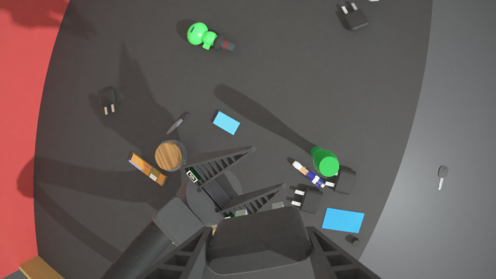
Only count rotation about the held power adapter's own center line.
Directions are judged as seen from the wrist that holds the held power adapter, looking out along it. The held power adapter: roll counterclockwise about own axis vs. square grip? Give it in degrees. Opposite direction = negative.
+13
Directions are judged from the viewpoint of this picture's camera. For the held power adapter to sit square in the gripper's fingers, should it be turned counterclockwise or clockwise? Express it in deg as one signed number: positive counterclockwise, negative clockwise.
-13
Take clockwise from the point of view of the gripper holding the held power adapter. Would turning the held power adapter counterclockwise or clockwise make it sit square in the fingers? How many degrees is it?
clockwise, 13°
